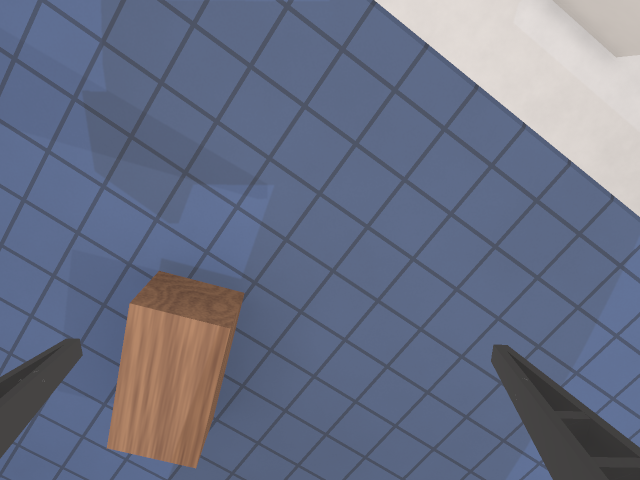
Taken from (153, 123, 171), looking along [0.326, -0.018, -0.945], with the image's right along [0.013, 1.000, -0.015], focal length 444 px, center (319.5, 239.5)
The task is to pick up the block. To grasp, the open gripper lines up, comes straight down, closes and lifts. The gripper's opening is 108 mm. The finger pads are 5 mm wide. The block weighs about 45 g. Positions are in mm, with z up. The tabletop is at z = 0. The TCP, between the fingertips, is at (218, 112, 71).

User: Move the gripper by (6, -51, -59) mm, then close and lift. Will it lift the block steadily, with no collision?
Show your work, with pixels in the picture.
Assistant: Open fingertips: (33, 278) and (306, 282)
Their height above the table: 12 mm
Way in: clear.
The fingers overlap it by 18 mm from their tips.
They meet a corner or a slope.
That's too steep for friction to hold.
Answer: No.
